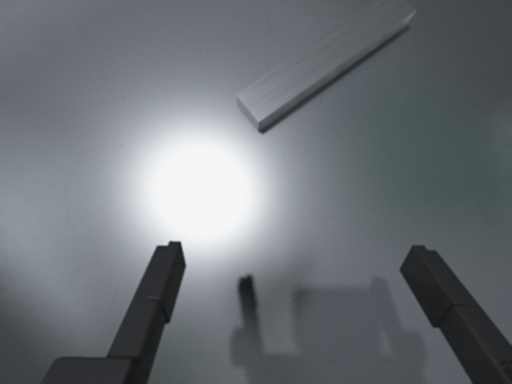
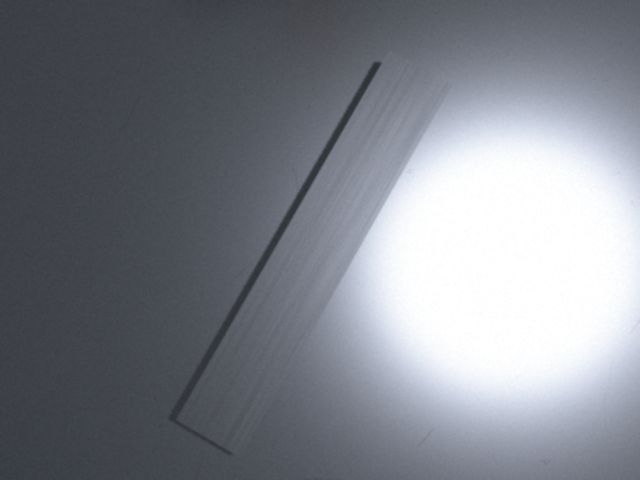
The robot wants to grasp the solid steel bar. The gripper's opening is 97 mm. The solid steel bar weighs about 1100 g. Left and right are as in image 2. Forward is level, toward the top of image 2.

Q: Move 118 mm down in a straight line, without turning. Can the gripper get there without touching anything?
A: No.
